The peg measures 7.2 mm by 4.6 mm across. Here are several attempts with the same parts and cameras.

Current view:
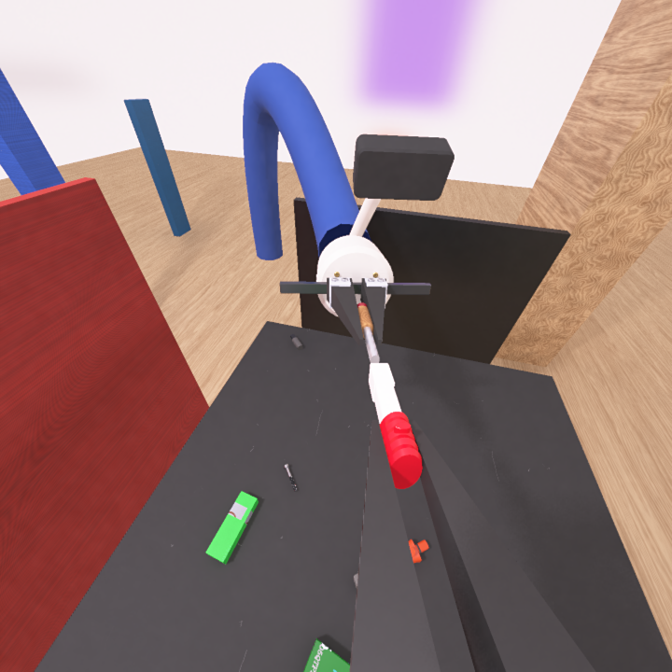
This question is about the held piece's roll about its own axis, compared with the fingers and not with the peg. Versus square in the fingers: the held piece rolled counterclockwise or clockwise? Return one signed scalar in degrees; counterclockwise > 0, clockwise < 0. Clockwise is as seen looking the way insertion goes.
0.0
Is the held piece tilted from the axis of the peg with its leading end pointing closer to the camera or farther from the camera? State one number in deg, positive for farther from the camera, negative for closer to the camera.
0.0
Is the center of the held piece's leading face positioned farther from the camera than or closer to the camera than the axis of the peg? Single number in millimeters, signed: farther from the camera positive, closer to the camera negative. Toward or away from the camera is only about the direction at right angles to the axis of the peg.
0.0
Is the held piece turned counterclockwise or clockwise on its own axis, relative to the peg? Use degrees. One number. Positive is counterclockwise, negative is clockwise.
0.0
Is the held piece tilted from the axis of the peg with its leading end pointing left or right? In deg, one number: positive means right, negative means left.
0.0
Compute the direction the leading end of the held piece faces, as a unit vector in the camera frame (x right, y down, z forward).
[-0.04, -0.47, 0.88]

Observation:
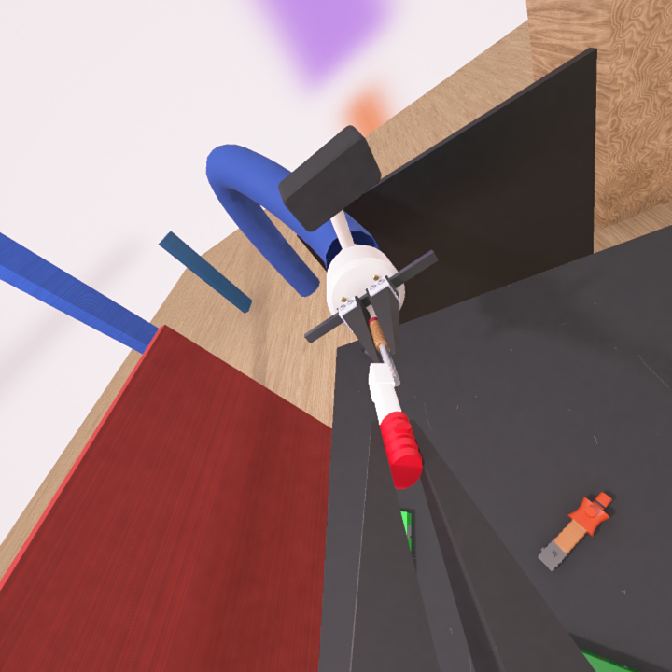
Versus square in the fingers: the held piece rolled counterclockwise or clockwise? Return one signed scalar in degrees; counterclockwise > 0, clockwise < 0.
-1.2
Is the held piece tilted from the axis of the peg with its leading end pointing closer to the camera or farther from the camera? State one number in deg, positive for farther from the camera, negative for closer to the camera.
0.0
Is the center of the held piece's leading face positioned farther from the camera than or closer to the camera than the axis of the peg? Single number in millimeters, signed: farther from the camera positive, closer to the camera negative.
-10.5
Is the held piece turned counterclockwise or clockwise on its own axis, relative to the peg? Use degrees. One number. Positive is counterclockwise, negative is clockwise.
-38.1
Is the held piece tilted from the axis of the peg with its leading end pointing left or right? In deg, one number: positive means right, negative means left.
0.0
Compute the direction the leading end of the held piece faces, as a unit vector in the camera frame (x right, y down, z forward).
[-0.04, -0.47, 0.88]

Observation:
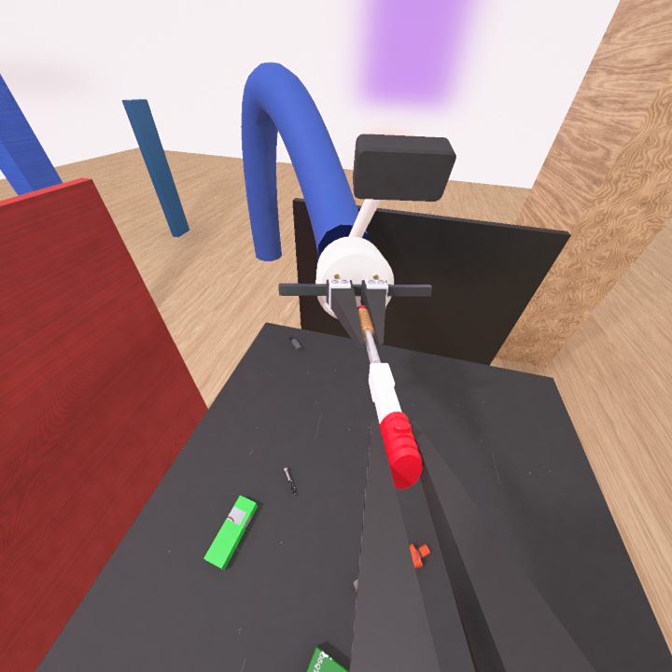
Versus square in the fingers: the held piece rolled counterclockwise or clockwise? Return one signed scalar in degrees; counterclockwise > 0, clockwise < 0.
0.0
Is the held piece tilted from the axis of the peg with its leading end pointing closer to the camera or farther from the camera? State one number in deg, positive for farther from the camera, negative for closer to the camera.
0.0
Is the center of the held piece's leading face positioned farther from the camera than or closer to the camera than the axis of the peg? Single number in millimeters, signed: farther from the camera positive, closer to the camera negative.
-0.1
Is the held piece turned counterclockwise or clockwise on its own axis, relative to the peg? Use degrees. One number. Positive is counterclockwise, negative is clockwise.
0.0
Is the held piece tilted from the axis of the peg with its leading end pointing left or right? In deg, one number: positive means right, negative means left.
0.2
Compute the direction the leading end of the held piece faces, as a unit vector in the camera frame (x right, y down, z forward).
[-0.04, -0.47, 0.88]

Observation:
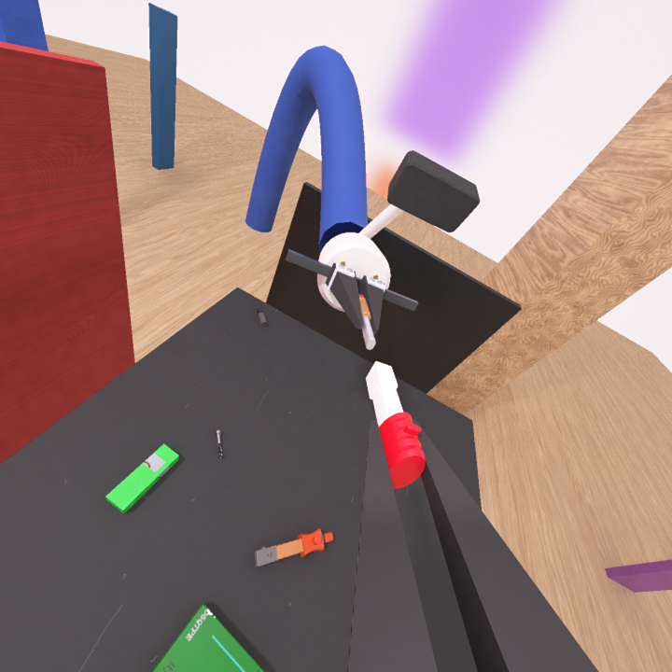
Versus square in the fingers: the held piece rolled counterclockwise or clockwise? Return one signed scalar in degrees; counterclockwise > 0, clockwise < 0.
-21.6
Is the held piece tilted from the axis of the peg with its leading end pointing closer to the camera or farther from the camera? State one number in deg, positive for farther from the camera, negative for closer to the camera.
-0.1
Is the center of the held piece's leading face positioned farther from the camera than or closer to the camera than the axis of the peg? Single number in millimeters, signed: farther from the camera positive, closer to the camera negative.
0.1
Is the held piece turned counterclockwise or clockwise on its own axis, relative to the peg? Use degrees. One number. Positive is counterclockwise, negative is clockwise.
0.0
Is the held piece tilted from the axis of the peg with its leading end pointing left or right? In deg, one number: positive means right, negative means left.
0.2
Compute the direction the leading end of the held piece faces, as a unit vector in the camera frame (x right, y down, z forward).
[-0.04, -0.47, 0.88]

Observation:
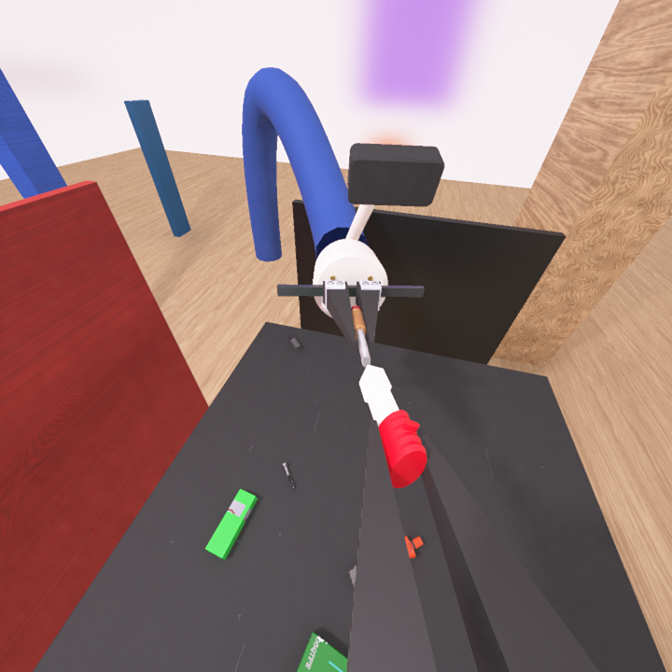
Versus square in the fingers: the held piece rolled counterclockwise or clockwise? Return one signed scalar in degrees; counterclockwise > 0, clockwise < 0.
-19.2
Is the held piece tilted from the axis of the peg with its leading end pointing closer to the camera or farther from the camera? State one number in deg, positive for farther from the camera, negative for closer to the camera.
1.9
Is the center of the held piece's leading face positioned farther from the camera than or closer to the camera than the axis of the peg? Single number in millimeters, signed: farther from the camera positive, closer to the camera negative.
-2.8
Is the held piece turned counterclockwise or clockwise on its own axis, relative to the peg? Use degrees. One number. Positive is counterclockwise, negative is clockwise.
-19.3
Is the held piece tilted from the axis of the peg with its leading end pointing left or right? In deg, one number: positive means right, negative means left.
-5.2
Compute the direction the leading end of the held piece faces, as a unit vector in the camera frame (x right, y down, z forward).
[-0.12, -0.42, 0.90]

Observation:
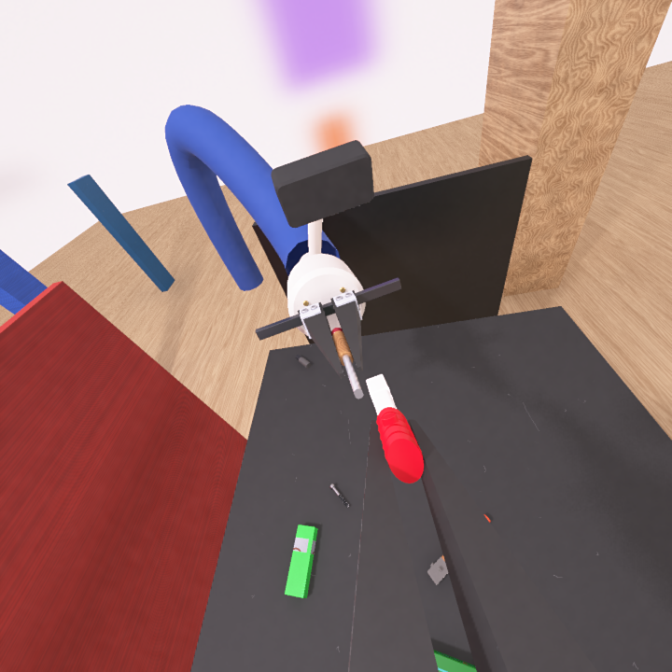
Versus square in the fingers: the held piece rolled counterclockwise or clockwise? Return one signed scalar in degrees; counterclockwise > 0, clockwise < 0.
21.9
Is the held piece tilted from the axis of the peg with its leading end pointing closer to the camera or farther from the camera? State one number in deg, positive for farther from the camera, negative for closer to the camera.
15.7
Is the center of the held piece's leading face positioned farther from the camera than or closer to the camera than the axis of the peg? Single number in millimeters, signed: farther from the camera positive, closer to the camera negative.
-3.6
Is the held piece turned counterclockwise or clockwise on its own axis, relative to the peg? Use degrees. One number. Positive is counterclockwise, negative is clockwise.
2.1
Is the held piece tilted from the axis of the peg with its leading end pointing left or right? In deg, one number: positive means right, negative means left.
2.8
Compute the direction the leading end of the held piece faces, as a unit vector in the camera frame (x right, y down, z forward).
[-0.03, -0.25, 0.97]

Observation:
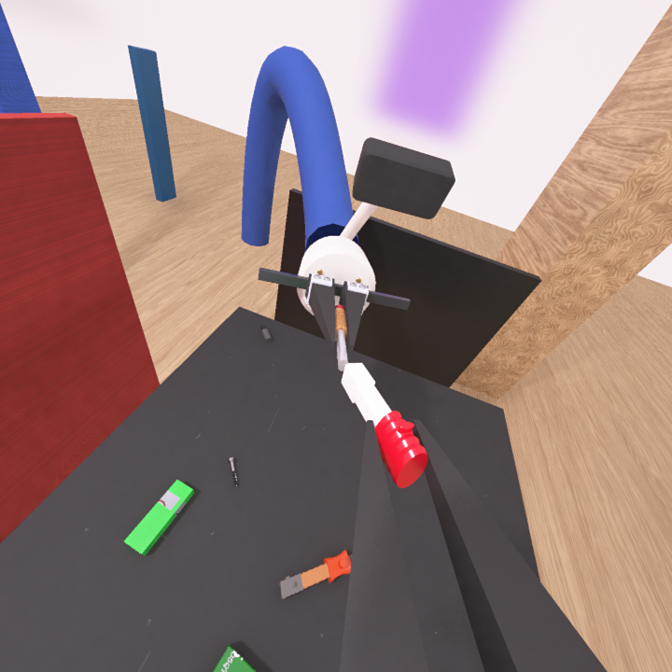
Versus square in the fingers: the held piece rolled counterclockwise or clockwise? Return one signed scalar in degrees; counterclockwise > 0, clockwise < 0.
-9.9
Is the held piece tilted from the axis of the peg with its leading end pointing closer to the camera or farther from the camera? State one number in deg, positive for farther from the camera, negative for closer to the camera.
-4.7
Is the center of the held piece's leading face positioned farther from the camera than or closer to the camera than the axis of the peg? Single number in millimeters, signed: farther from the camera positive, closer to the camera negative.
-0.9
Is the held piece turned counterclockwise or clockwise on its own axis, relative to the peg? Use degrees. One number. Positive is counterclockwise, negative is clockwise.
2.3
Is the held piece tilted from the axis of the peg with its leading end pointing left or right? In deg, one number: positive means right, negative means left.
-17.3
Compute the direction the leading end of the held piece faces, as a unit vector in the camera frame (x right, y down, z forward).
[-0.34, -0.48, 0.80]

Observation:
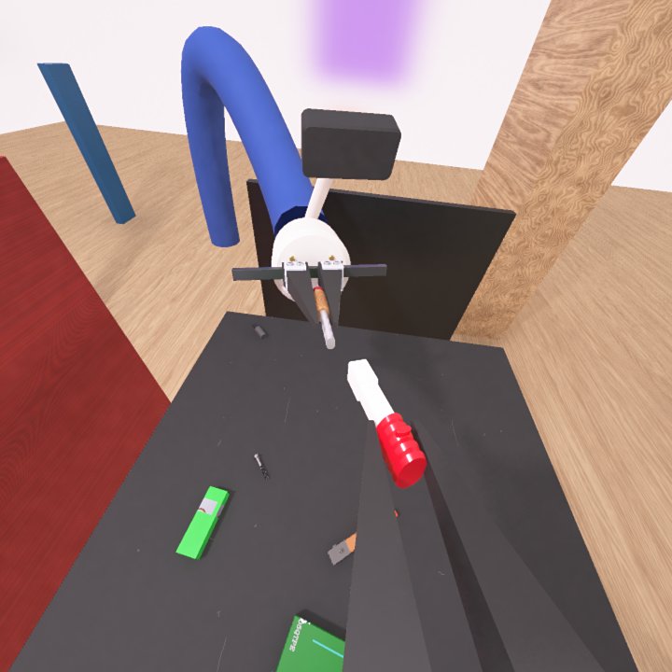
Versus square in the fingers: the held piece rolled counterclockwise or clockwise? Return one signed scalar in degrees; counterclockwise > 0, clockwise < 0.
-1.1
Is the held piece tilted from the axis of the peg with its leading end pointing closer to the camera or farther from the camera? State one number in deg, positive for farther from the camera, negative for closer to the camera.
-4.4
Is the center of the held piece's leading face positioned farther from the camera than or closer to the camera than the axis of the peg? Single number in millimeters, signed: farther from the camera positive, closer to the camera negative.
6.5
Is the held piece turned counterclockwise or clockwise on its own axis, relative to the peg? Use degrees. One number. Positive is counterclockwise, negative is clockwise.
-0.4
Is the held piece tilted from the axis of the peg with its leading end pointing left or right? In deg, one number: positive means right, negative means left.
-6.5
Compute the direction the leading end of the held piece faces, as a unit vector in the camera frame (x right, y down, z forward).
[-0.29, -0.53, 0.79]
